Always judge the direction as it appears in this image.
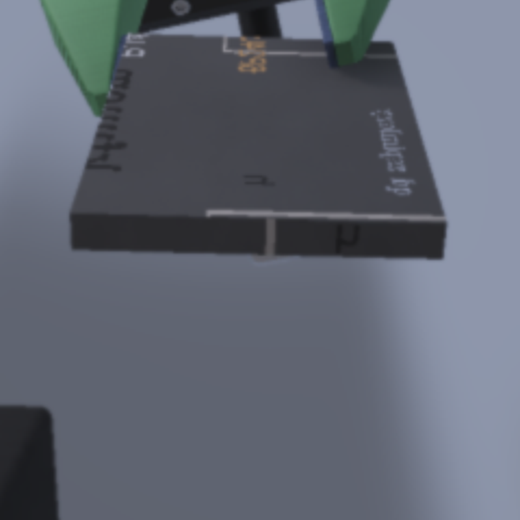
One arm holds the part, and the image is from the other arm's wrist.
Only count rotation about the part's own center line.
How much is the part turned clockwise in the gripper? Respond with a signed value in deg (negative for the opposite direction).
14
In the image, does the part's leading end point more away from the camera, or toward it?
Toward
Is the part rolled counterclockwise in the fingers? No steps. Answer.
No
